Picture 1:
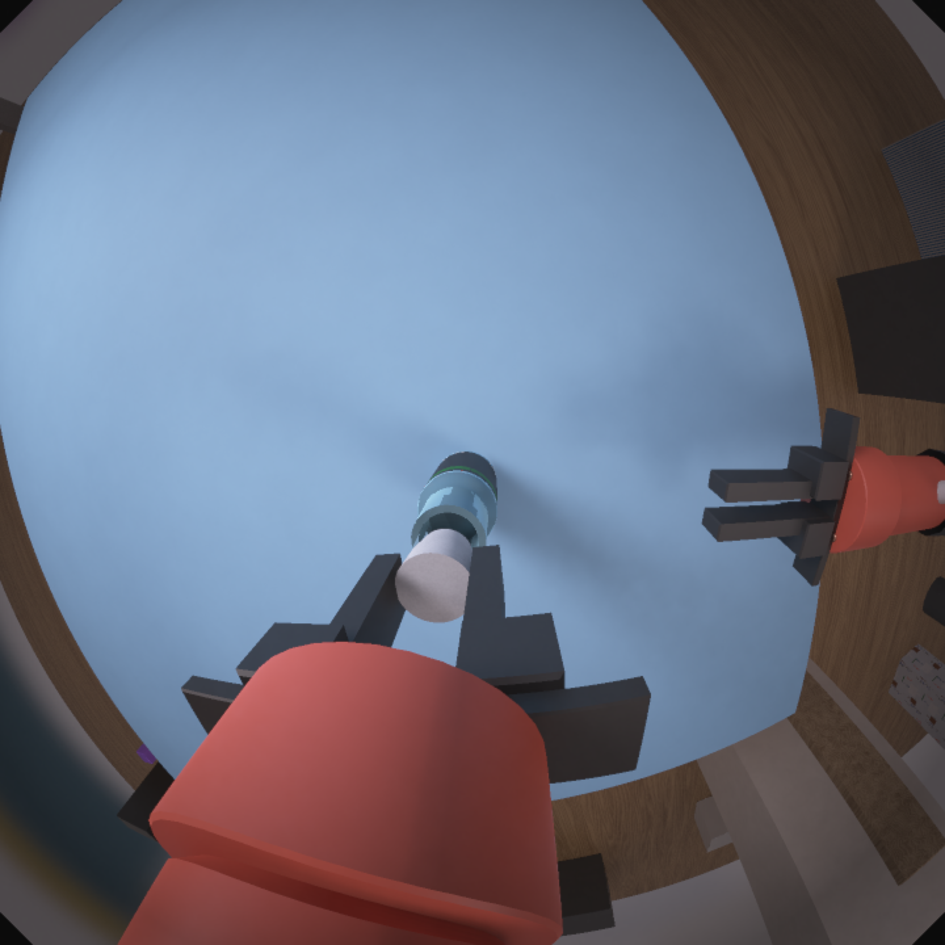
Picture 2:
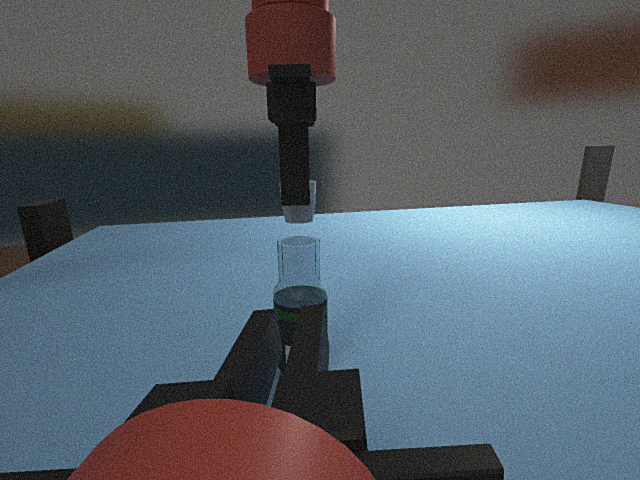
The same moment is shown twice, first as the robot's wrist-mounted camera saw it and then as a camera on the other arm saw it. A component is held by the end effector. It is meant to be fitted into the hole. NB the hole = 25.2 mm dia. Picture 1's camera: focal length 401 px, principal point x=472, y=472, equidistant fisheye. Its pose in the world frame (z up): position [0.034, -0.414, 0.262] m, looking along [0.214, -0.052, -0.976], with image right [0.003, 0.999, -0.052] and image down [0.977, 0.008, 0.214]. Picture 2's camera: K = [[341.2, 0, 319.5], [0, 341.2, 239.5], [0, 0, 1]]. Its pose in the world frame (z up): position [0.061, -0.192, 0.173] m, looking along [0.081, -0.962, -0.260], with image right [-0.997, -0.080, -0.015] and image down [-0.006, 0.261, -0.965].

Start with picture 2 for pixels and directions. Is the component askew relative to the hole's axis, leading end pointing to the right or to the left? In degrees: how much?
0°

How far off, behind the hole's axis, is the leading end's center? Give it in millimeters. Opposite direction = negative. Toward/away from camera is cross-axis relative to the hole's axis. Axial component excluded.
-1.0

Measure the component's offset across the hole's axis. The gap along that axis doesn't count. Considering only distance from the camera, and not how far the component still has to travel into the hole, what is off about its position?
It is too close to the camera
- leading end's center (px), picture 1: x=446, y=553
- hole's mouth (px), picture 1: x=448, y=541
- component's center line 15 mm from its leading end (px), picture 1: x=440, y=571
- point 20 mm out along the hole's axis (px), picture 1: x=442, y=561
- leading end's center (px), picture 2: x=299, y=221
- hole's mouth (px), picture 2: x=298, y=241
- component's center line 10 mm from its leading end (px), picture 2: x=298, y=207
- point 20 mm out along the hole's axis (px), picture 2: x=297, y=214
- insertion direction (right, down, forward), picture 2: [0.02, 0.97, 0.26]
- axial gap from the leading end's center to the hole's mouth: 15.4 mm
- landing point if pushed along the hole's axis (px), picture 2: x=299, y=241
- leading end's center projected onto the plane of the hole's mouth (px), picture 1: x=450, y=538
